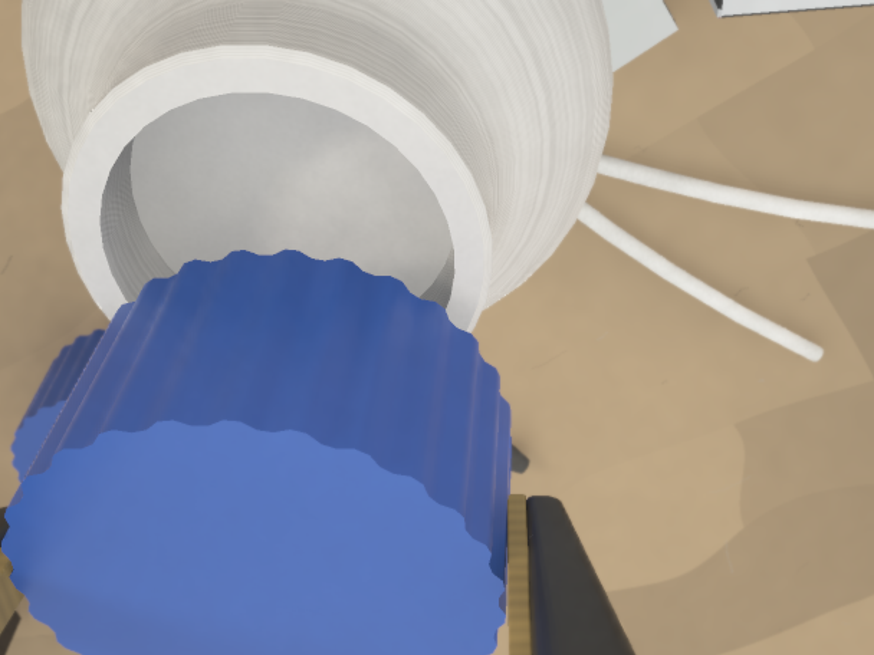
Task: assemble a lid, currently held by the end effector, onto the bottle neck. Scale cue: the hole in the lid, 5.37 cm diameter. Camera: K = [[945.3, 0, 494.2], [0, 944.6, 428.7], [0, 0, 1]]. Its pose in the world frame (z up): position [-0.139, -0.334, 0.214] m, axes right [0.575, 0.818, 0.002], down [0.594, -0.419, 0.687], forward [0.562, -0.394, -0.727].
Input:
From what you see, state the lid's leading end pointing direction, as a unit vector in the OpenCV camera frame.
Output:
[0.04, -0.69, 0.73]
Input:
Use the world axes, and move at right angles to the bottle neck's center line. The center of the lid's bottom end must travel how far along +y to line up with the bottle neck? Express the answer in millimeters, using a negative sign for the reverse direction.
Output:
14.5
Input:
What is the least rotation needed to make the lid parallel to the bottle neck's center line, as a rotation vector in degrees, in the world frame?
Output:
[-2, 1, 0]
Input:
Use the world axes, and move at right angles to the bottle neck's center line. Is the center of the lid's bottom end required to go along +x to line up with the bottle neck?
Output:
No
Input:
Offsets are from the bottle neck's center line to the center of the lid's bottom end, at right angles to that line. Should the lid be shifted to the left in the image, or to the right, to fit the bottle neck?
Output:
It should be shifted to the left.
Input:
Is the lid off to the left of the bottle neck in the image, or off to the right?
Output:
It's off to the right.
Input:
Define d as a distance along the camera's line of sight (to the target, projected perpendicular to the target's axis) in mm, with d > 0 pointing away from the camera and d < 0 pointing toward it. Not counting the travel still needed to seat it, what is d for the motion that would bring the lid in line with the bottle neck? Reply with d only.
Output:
-24.0
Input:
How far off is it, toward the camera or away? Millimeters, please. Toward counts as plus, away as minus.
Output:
-24.0 mm
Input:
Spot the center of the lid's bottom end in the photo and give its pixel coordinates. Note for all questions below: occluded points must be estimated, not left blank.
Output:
(306,425)
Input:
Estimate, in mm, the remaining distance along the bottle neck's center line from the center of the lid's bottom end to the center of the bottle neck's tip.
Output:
2.5 mm
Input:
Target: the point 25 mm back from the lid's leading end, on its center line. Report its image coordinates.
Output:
(268,567)
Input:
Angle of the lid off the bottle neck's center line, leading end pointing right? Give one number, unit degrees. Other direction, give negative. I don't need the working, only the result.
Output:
2
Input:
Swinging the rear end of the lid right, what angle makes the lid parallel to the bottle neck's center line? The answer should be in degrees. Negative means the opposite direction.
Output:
2
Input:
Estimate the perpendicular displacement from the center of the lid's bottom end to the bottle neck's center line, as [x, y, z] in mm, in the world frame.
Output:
[-20.8, 14.5, 0.0]
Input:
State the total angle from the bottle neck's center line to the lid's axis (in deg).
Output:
2 deg
